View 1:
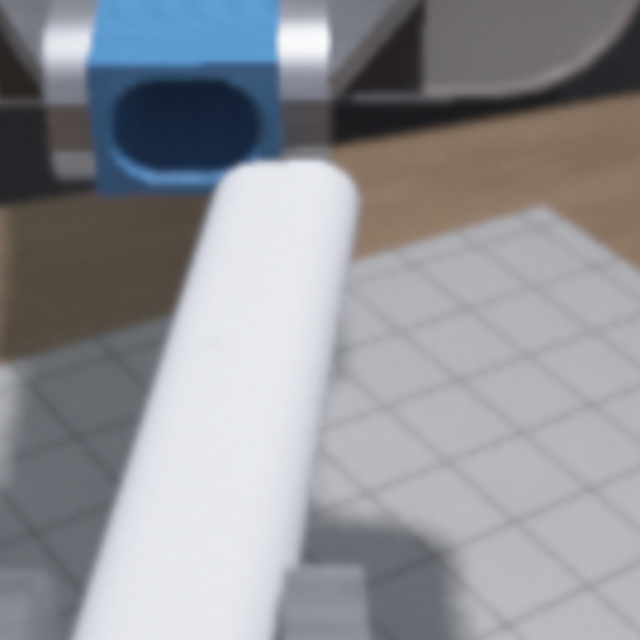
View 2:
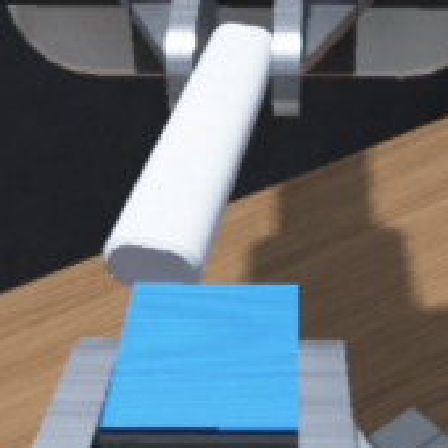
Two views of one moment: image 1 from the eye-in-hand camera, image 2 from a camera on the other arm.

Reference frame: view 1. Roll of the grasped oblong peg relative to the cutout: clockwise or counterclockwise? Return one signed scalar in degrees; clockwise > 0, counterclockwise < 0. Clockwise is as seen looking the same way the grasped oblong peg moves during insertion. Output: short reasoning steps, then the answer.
Across its tip, its midline runs from (225, 206) to (349, 198)
Matched to the cutout, that would run from (224, 199) to (350, 204)
So it's rolled about 7° counterclockwise
Answer: -7

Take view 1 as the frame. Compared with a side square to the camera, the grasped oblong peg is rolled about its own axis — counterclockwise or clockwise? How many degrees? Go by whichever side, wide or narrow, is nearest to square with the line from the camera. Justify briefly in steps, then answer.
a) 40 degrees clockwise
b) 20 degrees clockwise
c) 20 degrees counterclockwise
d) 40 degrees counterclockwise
Across its tip, its midline runs from (225, 206) to (349, 198)
Square to the camera, that would run from (225, 187) to (348, 217)
So it's rolled about 20° counterclockwise
Answer: c

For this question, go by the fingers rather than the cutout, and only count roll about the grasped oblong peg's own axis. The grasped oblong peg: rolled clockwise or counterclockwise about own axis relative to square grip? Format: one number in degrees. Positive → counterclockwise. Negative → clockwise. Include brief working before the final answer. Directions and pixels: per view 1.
Across its tip, its midline runs from (225, 206) to (349, 198)
Square in the fingers, that would run from (224, 199) to (350, 204)
So it's rolled about 7° counterclockwise
Answer: 7

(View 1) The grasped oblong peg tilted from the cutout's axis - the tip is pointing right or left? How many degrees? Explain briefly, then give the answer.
Tip at (287, 202)
50 mm back along its center line: (198, 567)
If it were straight, that would be at (290, 571)
The difference has a component of 92.2 px left
At about 15.11 px/mm, that's 92.2 / 15.11 = 6.1 mm
Its rear end leans asin(6.1 / 50) = 7° that way, so its tip points right
Answer: 7 degrees right

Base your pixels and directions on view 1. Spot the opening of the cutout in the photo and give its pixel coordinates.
(185, 130)

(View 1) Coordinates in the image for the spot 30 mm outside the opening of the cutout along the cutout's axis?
(168, 294)

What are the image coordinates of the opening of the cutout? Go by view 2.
(218, 330)

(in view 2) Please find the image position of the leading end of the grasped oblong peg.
(150, 269)

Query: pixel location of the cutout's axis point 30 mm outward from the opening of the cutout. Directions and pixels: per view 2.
(233, 193)

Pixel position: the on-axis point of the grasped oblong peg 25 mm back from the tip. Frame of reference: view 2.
(192, 170)

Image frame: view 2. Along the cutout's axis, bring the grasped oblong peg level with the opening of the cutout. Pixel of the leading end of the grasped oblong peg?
(136, 336)

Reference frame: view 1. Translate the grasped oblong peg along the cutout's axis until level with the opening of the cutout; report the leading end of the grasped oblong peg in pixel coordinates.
(286, 137)

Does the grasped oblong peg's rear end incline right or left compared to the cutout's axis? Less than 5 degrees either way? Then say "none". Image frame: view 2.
right
